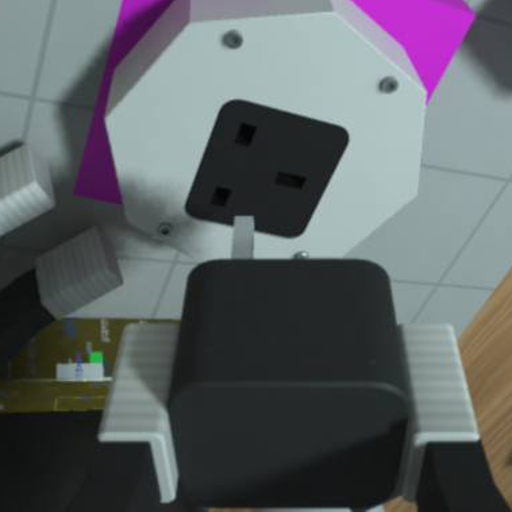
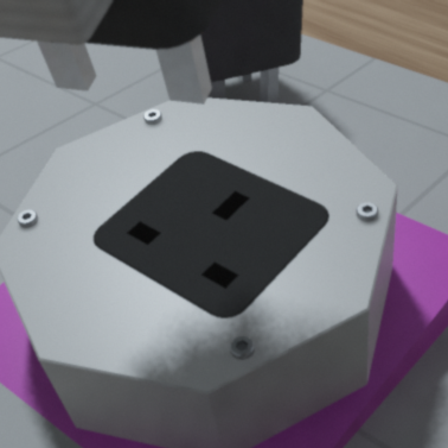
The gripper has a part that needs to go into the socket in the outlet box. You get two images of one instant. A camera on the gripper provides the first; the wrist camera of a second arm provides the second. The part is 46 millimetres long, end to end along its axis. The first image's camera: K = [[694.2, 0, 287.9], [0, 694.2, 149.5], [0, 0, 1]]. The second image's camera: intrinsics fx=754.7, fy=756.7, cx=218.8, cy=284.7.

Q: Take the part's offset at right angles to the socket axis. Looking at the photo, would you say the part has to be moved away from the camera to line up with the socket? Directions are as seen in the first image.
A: Yes
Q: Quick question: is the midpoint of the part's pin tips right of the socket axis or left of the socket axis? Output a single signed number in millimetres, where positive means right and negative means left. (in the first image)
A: 2.8
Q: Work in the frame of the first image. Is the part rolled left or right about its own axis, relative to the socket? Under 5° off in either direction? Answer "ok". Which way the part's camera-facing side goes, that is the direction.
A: left
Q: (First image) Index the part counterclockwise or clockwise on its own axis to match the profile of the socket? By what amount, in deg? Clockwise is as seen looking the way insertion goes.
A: 21° clockwise
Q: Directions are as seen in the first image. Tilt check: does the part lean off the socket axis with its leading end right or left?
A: right
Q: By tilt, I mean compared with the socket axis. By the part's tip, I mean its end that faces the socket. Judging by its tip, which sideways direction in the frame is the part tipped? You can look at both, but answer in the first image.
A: Right
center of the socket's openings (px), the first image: (265, 174)
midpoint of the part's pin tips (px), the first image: (288, 262)
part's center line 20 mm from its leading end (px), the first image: (288, 332)
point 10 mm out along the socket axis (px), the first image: (268, 196)
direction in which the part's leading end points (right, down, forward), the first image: [0.00, -0.58, 0.81]
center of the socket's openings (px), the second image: (209, 226)
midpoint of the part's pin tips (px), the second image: (152, 54)
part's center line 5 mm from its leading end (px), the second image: (145, 31)
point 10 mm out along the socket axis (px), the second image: (202, 192)
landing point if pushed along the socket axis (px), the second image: (189, 215)
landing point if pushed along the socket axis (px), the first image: (273, 157)
